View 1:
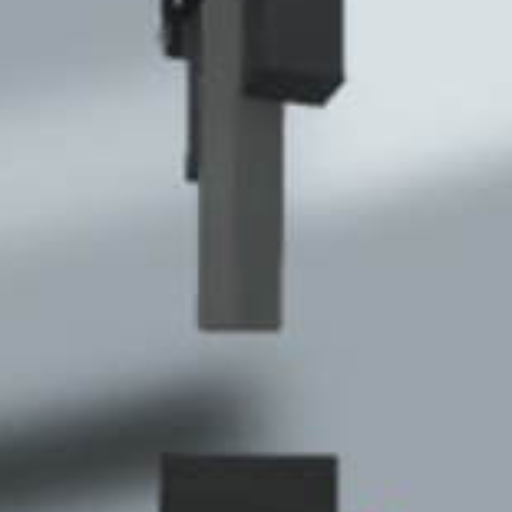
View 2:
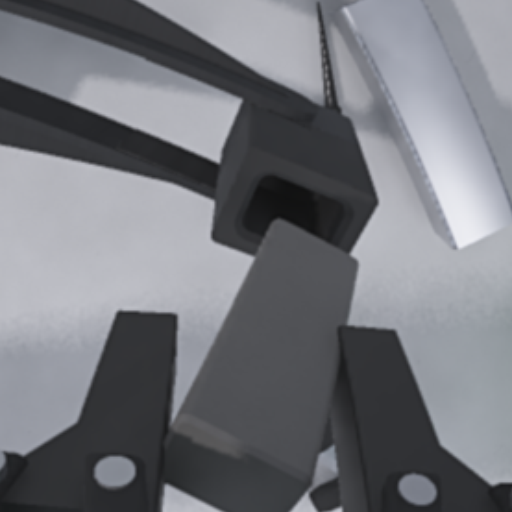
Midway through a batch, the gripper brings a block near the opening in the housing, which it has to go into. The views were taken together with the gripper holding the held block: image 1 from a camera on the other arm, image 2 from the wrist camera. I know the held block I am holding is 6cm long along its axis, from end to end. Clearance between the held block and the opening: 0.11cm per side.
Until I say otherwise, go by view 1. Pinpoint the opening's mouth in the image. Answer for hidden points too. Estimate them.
(250, 460)
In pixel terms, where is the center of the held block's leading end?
(241, 330)
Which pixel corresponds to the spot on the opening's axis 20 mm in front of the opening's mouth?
(251, 332)
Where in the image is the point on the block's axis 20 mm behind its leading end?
(242, 203)
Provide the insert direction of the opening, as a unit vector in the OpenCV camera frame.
[-0.01, 0.99, -0.13]
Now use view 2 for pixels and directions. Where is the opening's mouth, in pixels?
(293, 219)
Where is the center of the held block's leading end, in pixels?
(305, 263)
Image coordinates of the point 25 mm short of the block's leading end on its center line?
(281, 330)
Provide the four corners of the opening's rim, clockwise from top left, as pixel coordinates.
(263, 173), (351, 209), (321, 262), (237, 230)
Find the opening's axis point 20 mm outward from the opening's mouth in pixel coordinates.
(297, 267)
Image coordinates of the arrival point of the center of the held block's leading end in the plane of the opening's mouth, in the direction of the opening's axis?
(300, 214)
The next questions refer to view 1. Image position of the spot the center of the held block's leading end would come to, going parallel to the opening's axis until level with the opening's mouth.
(239, 461)
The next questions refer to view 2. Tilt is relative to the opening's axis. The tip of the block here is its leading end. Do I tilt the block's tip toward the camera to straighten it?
Yes.
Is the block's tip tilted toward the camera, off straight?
No.
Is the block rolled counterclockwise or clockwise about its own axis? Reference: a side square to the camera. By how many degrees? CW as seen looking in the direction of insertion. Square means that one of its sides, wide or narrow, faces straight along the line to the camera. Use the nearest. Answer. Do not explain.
9.0° clockwise
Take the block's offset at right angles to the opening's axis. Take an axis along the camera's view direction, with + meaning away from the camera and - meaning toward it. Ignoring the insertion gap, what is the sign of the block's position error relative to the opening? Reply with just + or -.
-
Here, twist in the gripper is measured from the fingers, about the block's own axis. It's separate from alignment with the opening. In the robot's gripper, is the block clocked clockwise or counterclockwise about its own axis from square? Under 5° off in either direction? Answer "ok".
Clockwise
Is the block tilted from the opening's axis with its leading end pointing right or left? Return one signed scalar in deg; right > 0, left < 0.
10.9
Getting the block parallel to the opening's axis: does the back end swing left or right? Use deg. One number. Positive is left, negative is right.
-10.9
